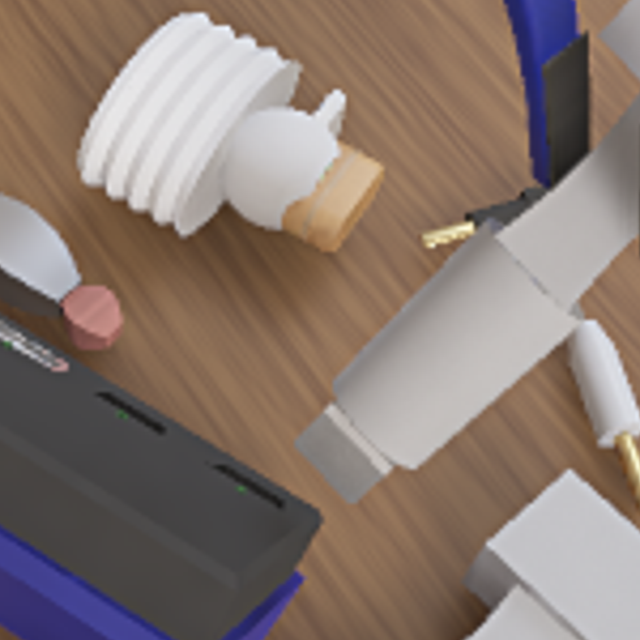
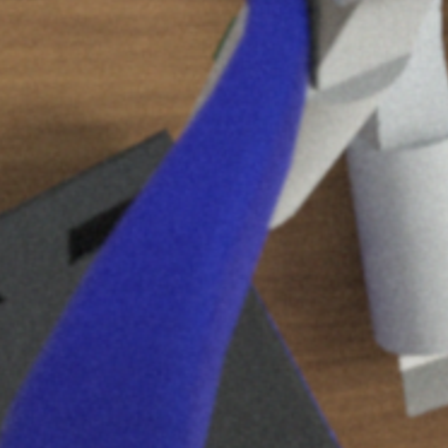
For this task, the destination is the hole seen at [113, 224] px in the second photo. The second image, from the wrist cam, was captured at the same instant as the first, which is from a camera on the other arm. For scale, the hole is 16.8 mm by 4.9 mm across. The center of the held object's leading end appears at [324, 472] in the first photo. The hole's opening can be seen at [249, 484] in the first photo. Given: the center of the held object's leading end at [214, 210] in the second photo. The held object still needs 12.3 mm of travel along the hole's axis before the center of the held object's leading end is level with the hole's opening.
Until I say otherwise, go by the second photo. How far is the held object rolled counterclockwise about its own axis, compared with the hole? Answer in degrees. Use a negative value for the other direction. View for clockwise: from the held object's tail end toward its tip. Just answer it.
2
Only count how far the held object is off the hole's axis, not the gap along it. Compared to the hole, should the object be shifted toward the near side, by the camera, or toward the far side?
Toward the far side, 4.6 mm.
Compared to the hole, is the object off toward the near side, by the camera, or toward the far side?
Toward the near side, 4.6 mm.
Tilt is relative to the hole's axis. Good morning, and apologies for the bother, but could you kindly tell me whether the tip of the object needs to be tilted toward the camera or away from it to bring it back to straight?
Away
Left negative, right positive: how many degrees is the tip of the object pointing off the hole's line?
-17°
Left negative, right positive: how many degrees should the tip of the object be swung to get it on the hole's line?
17°
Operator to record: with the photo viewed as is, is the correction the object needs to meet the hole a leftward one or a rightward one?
Leftward
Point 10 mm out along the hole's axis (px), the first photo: [274, 438]
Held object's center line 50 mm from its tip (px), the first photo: [550, 256]
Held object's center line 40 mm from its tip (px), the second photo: [307, 62]
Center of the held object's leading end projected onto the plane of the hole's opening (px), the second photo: [216, 241]
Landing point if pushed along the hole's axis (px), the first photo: [291, 531]
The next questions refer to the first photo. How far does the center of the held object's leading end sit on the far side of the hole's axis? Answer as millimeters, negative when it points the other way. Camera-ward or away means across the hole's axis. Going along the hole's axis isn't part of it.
-11.2
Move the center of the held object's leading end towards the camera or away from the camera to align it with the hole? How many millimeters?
Away, 11.2 mm
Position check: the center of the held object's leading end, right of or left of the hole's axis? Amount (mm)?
Right, 10.7 mm
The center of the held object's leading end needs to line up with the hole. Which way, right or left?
Left
